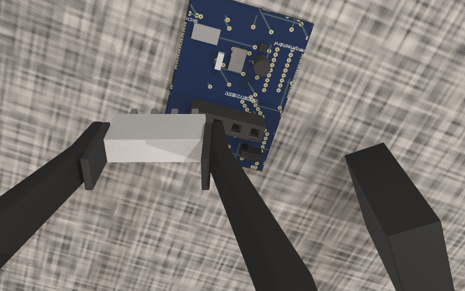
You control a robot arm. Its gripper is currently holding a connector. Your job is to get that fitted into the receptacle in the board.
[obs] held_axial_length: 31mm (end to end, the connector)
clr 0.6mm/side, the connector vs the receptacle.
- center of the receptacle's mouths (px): [226, 126]
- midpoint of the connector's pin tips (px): [165, 111]
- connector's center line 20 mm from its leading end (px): [158, 135]
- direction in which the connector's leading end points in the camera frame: [-0.02, -0.51, 0.86]
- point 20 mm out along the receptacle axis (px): [226, 149]
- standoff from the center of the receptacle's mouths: 1.8 mm
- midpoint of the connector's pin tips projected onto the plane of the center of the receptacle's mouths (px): [165, 109]
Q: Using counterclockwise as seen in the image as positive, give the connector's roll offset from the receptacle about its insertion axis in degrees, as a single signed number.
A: 14.8
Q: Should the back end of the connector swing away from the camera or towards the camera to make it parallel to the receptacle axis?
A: towards
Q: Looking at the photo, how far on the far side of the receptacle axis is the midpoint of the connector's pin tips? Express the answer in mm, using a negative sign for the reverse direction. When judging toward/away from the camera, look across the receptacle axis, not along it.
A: -3.1
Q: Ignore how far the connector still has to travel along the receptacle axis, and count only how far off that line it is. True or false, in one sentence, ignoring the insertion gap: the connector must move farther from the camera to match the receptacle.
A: True, it must move farther from the camera.
